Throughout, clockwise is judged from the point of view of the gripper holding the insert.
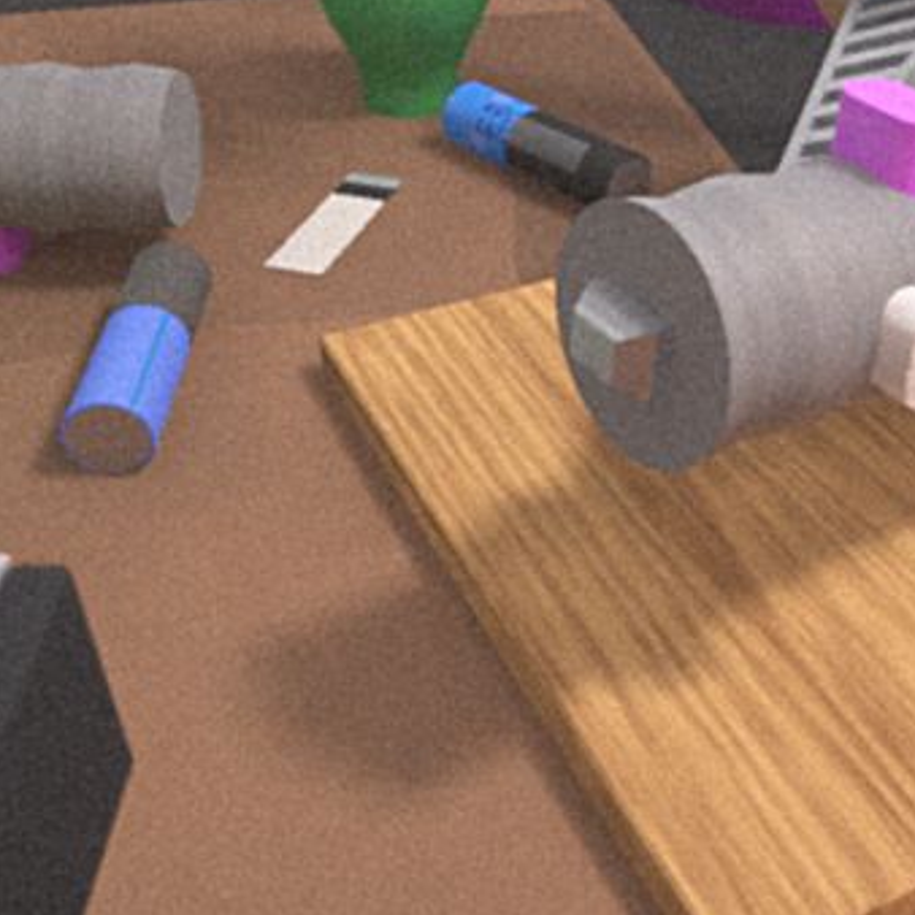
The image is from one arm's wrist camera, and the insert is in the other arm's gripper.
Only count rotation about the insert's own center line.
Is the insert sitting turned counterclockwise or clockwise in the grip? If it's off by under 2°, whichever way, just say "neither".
counterclockwise

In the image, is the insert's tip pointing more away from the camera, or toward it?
toward
